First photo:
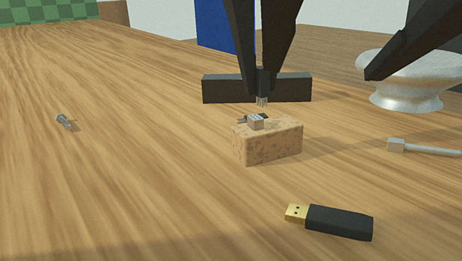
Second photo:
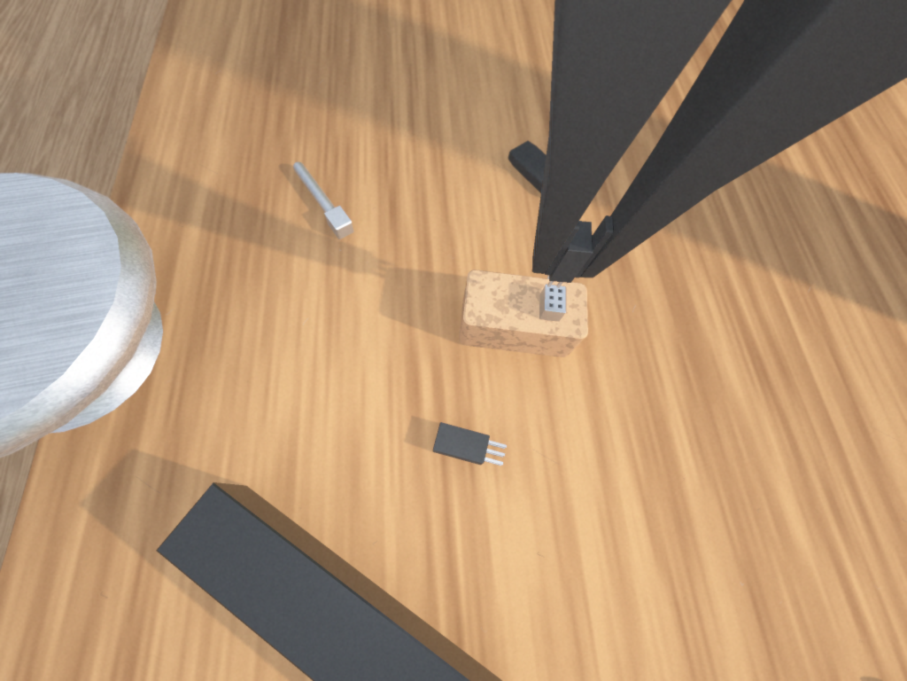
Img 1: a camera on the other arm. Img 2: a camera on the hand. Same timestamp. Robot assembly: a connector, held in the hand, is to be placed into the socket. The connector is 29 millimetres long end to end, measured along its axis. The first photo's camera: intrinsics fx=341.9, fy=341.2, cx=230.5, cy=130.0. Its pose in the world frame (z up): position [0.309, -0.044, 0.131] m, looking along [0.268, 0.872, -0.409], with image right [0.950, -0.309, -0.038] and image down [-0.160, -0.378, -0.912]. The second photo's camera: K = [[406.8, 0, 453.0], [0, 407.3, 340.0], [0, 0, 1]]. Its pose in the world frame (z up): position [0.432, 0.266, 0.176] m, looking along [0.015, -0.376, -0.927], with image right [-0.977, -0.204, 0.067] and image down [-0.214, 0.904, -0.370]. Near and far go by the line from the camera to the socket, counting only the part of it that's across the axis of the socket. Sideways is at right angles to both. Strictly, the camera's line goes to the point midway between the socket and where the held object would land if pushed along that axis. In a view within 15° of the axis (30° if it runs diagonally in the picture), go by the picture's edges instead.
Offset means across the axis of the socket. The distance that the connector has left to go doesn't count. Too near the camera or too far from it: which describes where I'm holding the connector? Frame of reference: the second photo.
Too far from it.
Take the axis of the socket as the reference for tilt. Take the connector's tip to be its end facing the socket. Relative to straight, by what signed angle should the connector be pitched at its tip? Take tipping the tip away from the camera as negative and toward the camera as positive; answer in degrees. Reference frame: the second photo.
+3°
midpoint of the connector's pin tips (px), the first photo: (261,105)
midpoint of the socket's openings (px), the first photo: (255,116)
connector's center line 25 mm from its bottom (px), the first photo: (260,72)
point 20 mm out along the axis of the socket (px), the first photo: (255,91)
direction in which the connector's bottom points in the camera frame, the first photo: [0.06, 0.93, 0.36]
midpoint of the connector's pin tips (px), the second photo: (553,278)
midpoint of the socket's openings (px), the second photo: (555,297)
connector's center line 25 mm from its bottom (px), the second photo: (575,242)
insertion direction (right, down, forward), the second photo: [-0.07, 0.37, 0.93]
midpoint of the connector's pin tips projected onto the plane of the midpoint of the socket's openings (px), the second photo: (546,289)
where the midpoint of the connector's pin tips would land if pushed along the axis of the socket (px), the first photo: (261,117)
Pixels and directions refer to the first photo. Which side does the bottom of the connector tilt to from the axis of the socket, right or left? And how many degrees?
right, 2°
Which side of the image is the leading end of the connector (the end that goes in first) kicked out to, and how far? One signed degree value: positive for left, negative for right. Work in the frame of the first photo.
-2°
